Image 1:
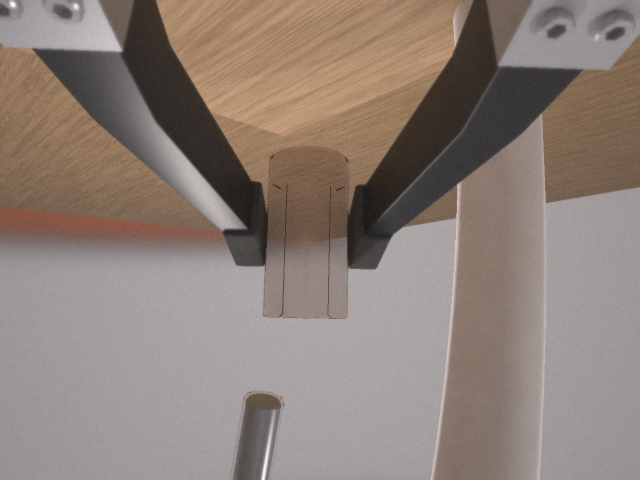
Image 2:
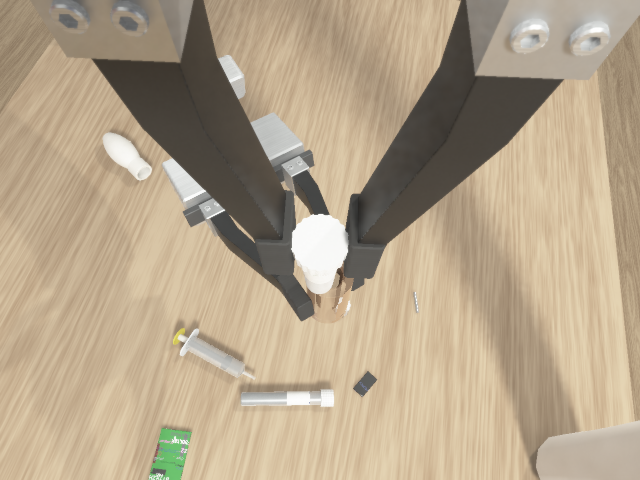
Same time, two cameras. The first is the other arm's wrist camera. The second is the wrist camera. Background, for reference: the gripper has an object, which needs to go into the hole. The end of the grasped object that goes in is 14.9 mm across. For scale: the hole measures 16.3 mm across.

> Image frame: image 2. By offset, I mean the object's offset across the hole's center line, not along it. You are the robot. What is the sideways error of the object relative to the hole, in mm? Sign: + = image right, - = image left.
-6 mm
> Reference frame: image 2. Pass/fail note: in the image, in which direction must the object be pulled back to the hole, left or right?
Right
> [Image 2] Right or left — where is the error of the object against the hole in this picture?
Left
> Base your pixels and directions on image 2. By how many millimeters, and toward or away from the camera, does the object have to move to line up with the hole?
15 mm away from the camera.
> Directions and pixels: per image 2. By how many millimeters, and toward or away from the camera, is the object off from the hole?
15 mm toward the camera.
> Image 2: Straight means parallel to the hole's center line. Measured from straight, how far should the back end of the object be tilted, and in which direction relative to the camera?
14.4°, away from the camera
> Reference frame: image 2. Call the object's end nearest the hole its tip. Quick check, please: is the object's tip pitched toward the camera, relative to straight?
No
